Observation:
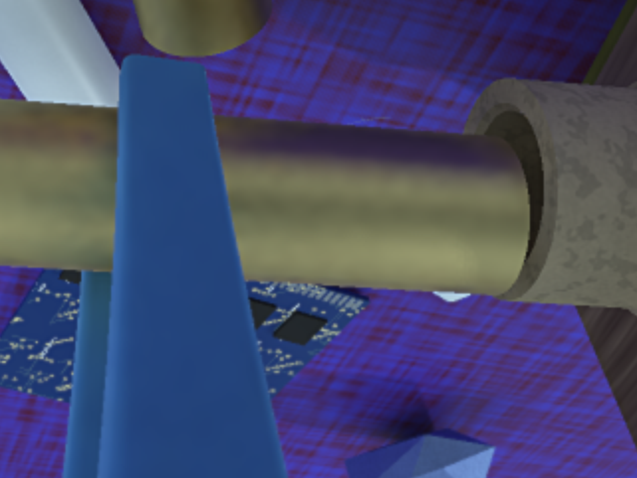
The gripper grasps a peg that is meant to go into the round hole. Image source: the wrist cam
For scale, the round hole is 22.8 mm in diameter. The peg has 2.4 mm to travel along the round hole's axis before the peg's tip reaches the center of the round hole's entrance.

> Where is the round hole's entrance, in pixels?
(501, 187)
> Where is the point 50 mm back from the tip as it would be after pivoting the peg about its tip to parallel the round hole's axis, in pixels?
(145, 190)
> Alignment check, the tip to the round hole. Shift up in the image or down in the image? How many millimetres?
up, 4.0 mm
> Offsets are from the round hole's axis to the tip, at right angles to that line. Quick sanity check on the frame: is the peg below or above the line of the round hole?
Below
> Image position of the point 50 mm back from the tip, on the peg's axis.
(145, 190)
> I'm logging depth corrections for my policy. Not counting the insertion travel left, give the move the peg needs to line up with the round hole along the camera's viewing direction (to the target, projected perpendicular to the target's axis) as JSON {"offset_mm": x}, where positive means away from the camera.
{"offset_mm": 2.0}
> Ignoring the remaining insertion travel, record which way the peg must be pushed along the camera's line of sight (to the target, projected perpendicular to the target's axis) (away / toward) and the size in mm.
Away, 2.0 mm
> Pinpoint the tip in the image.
(491, 214)
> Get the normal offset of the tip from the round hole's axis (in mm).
4.4 mm
